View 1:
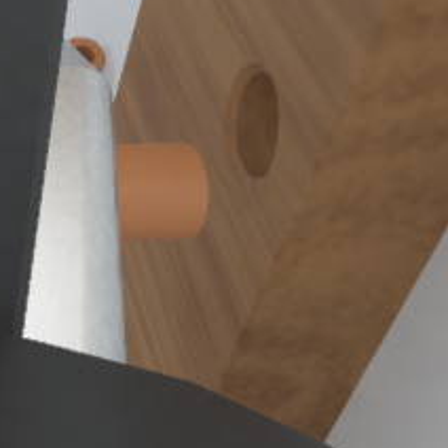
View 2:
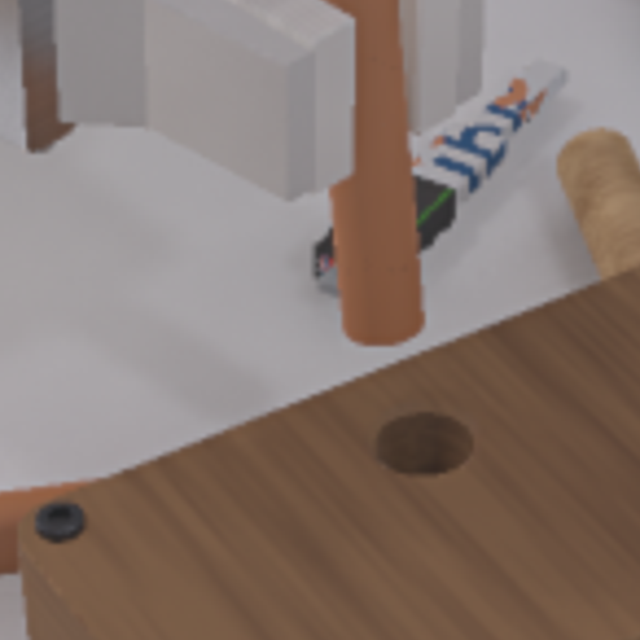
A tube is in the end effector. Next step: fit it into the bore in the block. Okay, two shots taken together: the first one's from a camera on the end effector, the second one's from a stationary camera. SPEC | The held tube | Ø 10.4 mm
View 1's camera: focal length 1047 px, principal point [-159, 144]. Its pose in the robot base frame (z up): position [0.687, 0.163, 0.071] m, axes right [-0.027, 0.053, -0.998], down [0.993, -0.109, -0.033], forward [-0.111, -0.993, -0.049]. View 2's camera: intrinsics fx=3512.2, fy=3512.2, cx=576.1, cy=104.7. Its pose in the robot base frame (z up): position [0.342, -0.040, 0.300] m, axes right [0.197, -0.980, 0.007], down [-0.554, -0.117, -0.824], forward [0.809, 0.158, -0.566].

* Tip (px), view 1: [185, 190]
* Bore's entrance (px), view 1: [249, 125]
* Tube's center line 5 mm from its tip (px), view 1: [141, 191]
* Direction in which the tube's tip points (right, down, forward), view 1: [0.99, -0.02, 0.12]
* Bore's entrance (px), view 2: [424, 437]
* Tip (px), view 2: [383, 323]
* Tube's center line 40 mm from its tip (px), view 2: [358, 46]
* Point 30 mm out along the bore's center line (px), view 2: [419, 245]
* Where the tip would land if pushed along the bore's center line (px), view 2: [385, 388]
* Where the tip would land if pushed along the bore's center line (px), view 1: [279, 193]
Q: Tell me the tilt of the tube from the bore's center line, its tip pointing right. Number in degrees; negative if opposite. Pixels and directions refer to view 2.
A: 3
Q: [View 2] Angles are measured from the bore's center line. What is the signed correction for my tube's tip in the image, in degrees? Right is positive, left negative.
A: -3°
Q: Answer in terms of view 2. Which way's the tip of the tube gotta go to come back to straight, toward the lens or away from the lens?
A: Away
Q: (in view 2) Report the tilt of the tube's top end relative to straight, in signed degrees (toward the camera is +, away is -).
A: -4°
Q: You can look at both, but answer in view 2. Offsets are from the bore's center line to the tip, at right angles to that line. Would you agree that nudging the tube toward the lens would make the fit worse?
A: No
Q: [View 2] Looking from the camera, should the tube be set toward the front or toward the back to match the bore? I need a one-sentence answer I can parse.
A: It should be set toward the front.
